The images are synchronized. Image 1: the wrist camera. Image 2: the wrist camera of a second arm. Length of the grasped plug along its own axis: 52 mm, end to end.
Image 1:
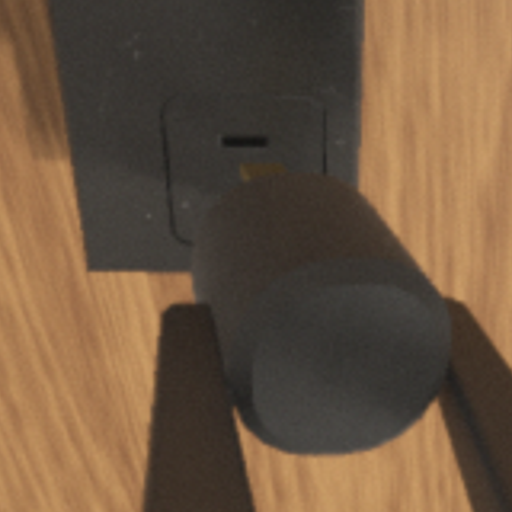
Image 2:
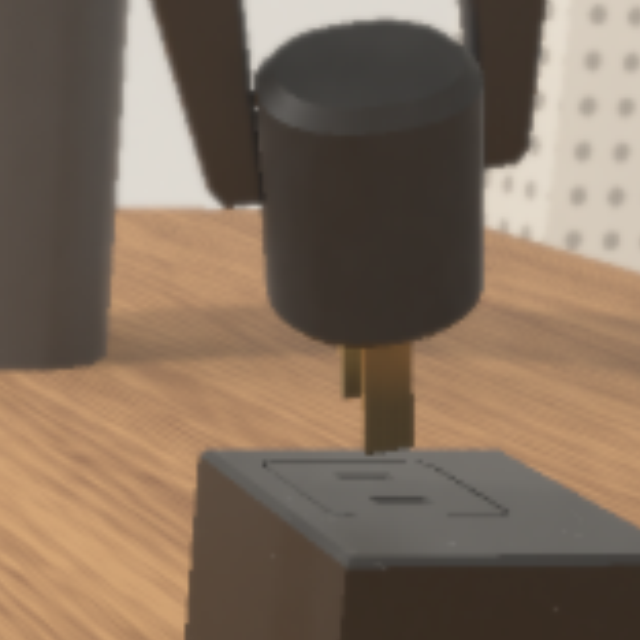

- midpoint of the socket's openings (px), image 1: (245, 174)
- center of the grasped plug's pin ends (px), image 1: (256, 206)
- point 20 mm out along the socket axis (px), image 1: (238, 264)
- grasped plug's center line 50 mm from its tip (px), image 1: (342, 361)
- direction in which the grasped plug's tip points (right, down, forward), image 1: [-0.06, -0.34, 0.94]
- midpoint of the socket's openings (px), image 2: (381, 487)
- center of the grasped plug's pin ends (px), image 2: (377, 422)
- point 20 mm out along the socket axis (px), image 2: (396, 337)
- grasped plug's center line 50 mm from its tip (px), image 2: (367, 77)
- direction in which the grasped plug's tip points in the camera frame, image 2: [0.08, 0.80, 0.60]
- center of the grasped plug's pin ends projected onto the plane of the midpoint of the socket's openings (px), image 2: (370, 490)
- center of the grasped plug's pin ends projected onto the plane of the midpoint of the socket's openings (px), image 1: (259, 167)
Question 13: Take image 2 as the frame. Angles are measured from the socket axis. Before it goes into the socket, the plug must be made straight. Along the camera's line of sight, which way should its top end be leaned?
Away from the camera
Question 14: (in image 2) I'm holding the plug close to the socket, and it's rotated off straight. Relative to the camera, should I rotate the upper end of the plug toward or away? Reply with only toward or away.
away
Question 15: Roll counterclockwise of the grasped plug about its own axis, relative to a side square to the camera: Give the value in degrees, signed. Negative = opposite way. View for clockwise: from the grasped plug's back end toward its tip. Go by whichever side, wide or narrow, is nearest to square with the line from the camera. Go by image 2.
13
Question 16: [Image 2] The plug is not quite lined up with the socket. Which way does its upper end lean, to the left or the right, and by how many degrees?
To the left, 5°
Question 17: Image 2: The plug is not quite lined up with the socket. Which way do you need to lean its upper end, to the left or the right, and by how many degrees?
To the right, 5°
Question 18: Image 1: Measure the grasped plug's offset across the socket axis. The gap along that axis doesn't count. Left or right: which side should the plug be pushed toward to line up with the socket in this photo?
left
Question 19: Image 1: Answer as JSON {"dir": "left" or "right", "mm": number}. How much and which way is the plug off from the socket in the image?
{"dir": "right", "mm": 2}
